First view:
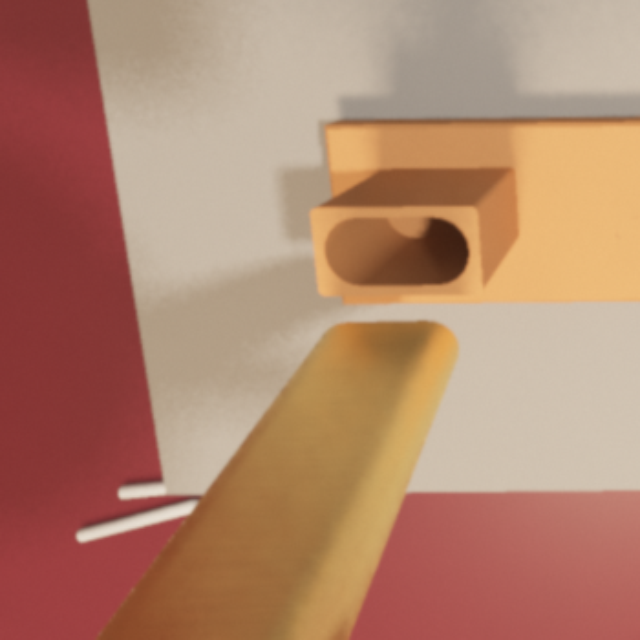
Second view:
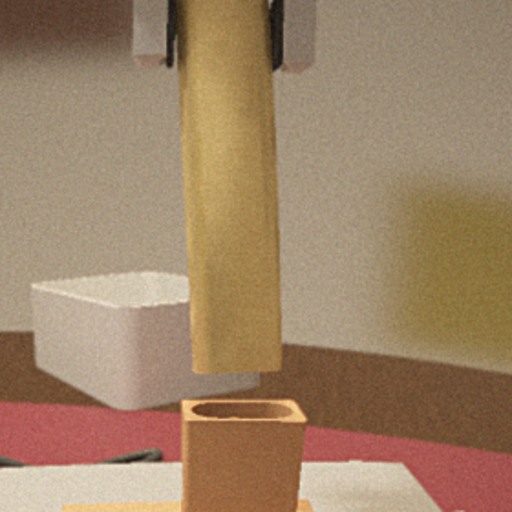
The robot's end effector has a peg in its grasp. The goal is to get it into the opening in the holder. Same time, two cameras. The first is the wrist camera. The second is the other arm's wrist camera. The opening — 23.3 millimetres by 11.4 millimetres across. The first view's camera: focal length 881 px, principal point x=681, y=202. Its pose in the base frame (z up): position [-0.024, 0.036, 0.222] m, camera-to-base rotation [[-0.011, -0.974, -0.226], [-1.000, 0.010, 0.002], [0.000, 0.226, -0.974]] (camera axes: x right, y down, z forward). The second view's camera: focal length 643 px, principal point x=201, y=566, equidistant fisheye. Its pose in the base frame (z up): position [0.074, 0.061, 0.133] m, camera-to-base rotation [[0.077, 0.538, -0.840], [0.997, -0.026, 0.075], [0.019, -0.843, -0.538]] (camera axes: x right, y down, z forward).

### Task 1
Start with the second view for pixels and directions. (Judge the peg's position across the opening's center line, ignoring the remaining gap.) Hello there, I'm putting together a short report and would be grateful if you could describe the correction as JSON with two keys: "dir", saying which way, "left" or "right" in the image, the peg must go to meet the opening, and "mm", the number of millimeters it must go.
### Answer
{"dir": "right", "mm": 2}
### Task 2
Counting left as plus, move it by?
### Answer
-2 mm
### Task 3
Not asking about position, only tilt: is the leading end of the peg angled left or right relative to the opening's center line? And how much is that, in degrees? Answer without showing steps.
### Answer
right, 4°
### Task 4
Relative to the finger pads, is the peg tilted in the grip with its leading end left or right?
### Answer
right
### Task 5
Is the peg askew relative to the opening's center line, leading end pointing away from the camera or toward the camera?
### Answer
toward
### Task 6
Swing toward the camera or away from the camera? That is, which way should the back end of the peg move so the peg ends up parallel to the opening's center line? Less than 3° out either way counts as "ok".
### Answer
toward
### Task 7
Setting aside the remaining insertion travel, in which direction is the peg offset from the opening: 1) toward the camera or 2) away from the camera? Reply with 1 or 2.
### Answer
2
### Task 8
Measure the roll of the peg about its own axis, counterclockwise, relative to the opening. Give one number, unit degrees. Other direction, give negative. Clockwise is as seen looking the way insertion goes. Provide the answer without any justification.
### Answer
-1
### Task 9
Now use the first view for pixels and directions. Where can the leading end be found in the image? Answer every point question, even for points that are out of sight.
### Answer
x=389, y=349
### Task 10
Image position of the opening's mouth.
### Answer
x=397, y=251
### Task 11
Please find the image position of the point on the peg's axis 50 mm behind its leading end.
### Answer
x=264, y=571
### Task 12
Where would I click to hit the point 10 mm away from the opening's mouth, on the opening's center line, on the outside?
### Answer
x=376, y=270
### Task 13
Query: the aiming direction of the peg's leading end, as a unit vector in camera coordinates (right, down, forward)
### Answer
[-0.06, -0.30, 0.95]
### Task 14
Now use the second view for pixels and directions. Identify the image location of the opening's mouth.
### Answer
x=242, y=409
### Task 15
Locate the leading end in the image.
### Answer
x=237, y=368
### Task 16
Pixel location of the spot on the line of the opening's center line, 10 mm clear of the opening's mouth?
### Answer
x=244, y=367
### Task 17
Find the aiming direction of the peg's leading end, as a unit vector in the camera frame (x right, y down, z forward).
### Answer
[0.05, 0.88, 0.48]
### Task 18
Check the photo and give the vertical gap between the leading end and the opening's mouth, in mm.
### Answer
6 mm
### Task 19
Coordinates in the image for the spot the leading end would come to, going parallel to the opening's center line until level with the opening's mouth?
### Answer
x=236, y=391
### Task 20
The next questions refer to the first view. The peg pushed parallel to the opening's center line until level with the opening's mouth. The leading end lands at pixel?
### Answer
x=401, y=335
